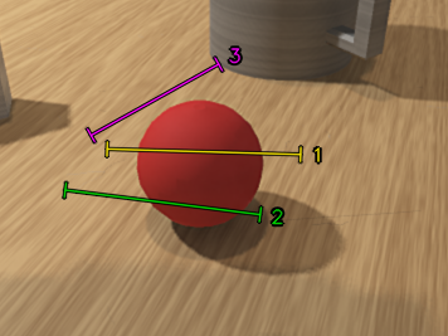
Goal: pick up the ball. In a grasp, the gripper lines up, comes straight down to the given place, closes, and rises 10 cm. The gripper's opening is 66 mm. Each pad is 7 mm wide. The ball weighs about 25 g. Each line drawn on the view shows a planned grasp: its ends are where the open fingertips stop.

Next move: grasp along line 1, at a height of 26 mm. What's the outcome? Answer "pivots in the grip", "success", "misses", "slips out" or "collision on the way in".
success
